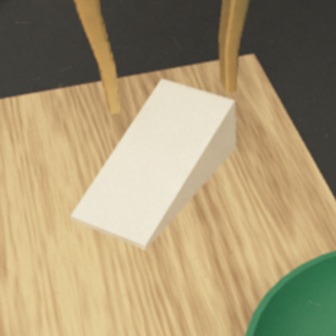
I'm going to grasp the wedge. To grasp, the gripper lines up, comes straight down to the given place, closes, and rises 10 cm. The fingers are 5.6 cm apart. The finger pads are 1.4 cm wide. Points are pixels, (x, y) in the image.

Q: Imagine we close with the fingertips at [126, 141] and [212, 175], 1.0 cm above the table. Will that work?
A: Yes.
